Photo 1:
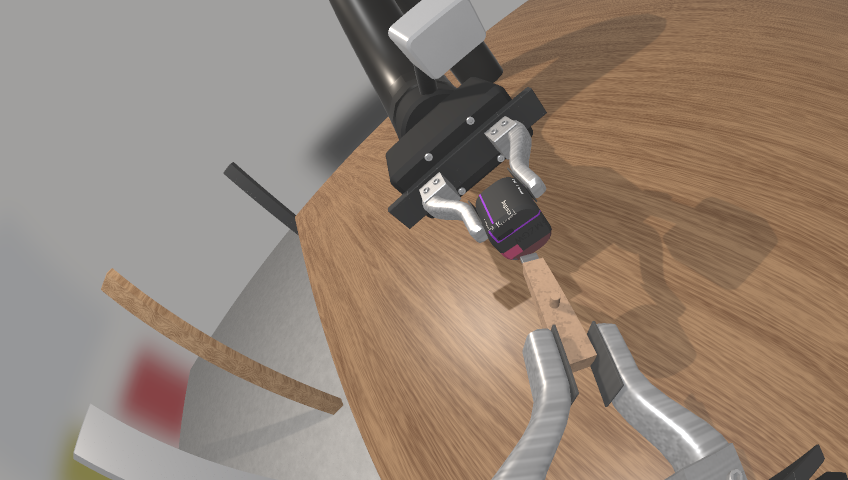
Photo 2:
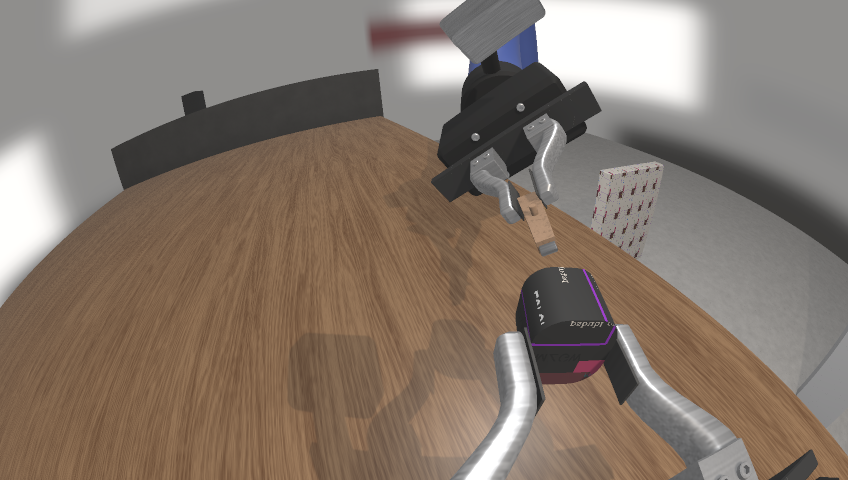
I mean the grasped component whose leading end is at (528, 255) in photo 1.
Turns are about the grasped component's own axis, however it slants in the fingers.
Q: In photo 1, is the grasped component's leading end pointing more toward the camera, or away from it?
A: Away
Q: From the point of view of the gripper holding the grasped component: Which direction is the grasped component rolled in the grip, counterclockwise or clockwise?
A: Counterclockwise
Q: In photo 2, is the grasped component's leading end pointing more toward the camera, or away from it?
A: Toward
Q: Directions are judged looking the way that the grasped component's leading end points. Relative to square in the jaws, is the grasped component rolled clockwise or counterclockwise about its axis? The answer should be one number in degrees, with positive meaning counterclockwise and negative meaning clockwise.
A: 12
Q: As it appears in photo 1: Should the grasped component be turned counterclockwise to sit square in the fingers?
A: No
